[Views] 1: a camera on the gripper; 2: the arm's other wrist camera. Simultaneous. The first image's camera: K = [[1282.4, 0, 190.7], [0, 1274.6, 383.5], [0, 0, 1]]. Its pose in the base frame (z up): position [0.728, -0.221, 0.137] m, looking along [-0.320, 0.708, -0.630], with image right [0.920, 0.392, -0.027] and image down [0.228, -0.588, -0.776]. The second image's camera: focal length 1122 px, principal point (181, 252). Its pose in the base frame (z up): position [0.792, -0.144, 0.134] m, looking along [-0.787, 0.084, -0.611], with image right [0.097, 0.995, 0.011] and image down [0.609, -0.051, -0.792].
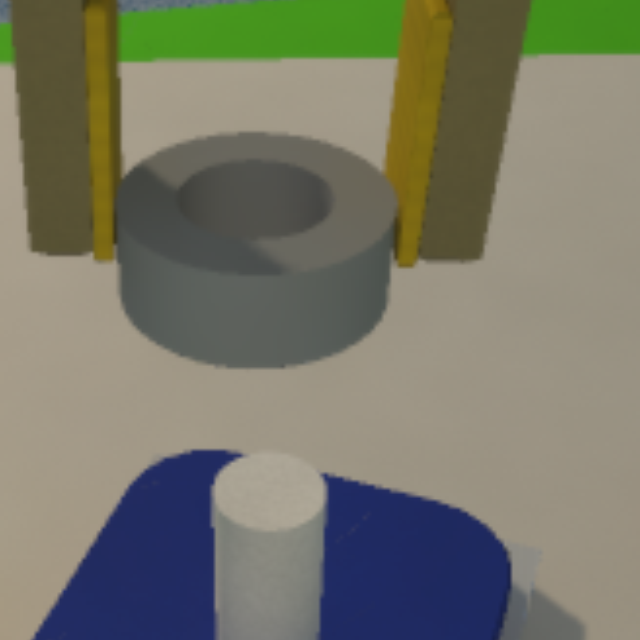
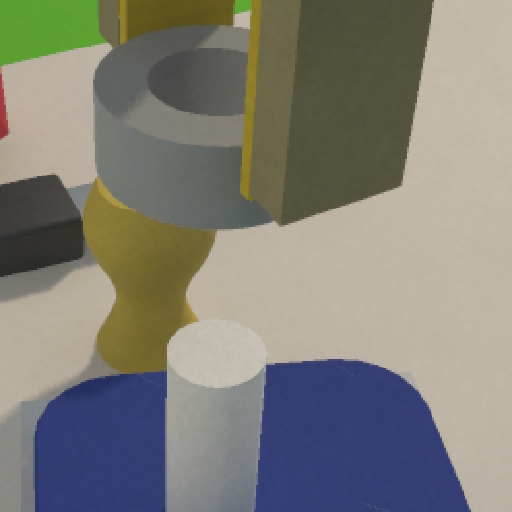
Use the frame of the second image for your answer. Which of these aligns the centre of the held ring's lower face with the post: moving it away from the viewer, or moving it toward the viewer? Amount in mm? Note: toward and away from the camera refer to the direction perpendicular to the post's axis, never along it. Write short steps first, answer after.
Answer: The second image: bottom at (211, 162), post at (216, 352)
The first image: bottom at (253, 290), post at (269, 490)
Let g be the gap along the axis, d the offset away from the second image's camera, and s the offset to the right in the second image
s ≈ -1.3 mm
In the second image it looks 19.9 mm out along the axis: 0.74 g + 0.68 d = 19.9
In the first image it looks -1.7 mm across the axis (right is positive): -0.88 d + 0.47 s = -1.7
Solving: g = 25.8 mm, d = 1.2 mm
Answer: toward, 1.2 mm
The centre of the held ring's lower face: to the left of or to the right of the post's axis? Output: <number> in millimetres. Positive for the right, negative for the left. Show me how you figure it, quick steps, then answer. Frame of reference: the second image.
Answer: Bottom at (211, 162), post at (216, 352)
Gap along the axis ≈ 25.9 mm
Pushed straight on, it lands at (205, 344)
Its miss has a component of 11.3 px to the left
Scale that way ≈ 8.41 px/mm
Offset = 11.3 / 8.41 = 1.3 mm
Answer: -1.3
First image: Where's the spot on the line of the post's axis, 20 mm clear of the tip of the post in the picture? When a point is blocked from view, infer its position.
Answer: (272, 337)
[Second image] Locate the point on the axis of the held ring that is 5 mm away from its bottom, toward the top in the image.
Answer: (213, 121)
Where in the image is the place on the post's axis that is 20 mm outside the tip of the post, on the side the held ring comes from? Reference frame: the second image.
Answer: (222, 215)
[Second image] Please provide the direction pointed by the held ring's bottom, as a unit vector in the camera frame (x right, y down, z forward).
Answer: [-0.03, 0.79, 0.62]
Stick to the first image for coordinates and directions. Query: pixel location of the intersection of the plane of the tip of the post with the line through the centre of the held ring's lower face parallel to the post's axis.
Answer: (252, 493)
